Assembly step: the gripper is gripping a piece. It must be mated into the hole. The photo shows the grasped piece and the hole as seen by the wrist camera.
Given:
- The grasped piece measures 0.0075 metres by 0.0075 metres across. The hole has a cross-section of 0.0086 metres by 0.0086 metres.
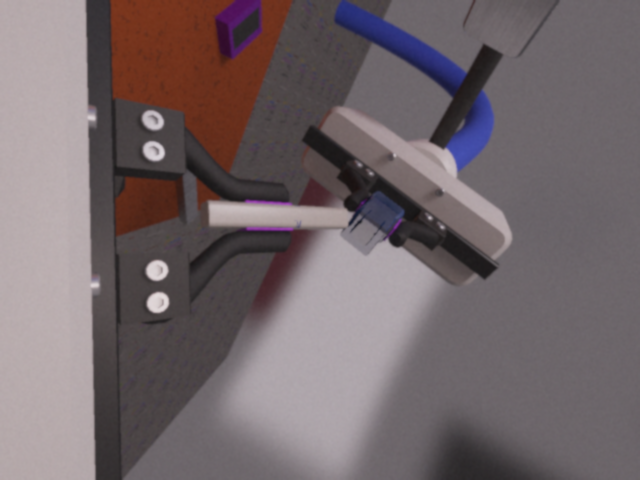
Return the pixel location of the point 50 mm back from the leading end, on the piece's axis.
(212, 214)

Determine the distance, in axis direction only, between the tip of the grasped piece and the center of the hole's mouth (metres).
0.0044 m

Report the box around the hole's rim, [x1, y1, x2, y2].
[347, 218, 377, 247]

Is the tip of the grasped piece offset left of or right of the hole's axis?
left

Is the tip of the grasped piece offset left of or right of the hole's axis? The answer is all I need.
left

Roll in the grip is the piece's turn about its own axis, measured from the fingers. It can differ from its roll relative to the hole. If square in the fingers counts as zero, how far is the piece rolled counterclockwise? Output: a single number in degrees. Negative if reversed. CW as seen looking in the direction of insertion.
0

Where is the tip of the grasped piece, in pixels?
(341, 219)

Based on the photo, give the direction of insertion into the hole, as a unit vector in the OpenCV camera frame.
[0.38, -0.29, 0.88]

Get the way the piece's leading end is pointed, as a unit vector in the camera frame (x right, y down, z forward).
[0.80, -0.01, 0.61]

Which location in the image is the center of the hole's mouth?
(362, 233)

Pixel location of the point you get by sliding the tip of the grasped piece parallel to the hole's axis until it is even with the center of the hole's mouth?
(345, 216)

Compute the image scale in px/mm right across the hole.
2.5

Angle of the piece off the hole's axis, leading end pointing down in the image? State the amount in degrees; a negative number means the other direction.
10

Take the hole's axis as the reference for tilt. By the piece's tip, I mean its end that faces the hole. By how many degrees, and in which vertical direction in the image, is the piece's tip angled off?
10° down

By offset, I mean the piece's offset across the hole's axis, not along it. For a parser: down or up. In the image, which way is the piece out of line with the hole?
up

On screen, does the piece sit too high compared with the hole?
Yes

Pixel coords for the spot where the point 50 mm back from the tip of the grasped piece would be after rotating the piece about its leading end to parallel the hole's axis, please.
(277, 266)

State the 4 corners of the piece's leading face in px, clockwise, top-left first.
(334, 210), (347, 207), (348, 228), (335, 229)

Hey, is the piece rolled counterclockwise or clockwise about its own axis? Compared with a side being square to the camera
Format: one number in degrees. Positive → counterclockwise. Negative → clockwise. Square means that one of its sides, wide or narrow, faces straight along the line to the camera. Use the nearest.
8

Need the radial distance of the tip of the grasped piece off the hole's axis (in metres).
0.0094 m
